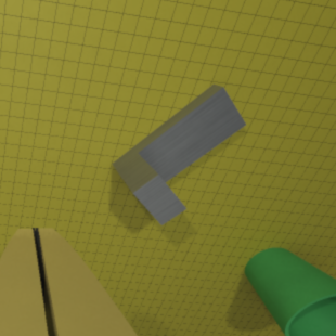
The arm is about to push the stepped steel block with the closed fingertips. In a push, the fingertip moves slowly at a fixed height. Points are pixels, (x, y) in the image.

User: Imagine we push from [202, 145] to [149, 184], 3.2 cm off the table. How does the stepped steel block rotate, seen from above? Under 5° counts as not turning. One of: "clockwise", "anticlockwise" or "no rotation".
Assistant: no rotation
